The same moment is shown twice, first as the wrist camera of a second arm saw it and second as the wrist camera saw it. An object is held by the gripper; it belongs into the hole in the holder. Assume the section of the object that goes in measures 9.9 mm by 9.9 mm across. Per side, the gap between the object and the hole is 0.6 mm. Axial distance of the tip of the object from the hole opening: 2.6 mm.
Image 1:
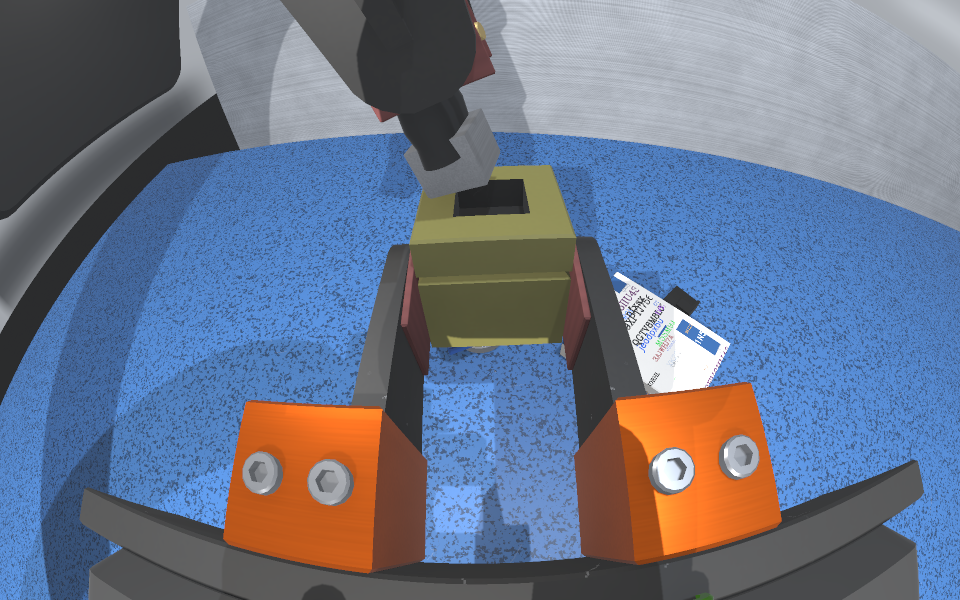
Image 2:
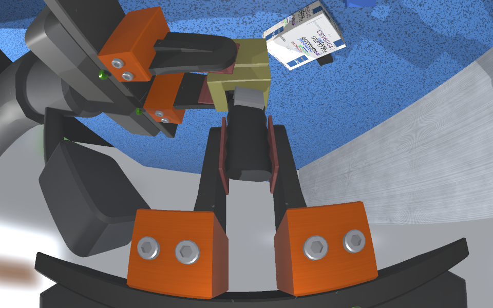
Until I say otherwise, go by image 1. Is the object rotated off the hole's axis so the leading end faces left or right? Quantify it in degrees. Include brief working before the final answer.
Leading end at (466, 175)
10 mm back along its center line: (438, 120)
If it were straight, that would be at (461, 115)
The difference has a component of 23.3 px left
At about 6.95 px/mm, that's 23.3 / 6.95 = 3.4 mm
Its tail end leans asin(3.4 / 10) = 20° that way, so its leading end points right
Final answer: right, 20°
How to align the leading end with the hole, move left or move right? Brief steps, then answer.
Leading end at (466, 175), hole at (490, 196)
Gap along the axis ≈ 2.6 mm
Pushed straight in, it lands at (467, 190)
Its miss has a component of 22.6 px left
Scale that way ≈ 6.39 px/mm
Offset = 22.6 / 6.39 = 3.5 mm
Final answer: right
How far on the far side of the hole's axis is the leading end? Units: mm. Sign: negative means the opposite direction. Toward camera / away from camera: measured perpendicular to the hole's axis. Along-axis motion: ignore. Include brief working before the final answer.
Image 1: leading end at (466, 175), hole at (490, 196)
Image 2: leading end at (246, 98), hole at (240, 97)
Let g be the gap along the axis, d the offset away from image 1's camera, and s the offset to the right in image 1
s ≈ -3.5 mm
In image 1 it looks 3.4 mm out along the axis: 0.87 g + 0.49 d + 0.02 s = 3.4
In image 2 it looks 2.2 mm across the axis (right is positive): 1.0 d + 0.07 s = 2.2
Solving: g = 2.6 mm, d = 2.4 mm
Final answer: 2.4
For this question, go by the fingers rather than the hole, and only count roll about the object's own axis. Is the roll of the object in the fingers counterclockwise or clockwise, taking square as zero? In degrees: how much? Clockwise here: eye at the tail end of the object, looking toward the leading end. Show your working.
Across its leading end, its midline runs from (440, 182) to (493, 168)
Square in the fingers, that would run from (439, 186) to (494, 165)
So it's rolled about 14° clockwise
Final answer: clockwise, 14°
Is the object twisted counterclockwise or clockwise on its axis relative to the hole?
clockwise
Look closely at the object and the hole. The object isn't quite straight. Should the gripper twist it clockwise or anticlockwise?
anticlockwise
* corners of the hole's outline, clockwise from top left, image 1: (456, 181), (523, 178), (530, 213), (452, 216)
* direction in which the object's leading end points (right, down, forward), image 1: [0.39, 0.66, 0.65]
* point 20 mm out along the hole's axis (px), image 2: (241, 146)
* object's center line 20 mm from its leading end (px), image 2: (247, 139)
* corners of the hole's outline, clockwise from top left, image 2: (224, 90), (254, 89), (254, 104), (227, 105)
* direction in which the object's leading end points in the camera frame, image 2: [-0.02, -0.81, 0.58]
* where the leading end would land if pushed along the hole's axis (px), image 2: (246, 92)
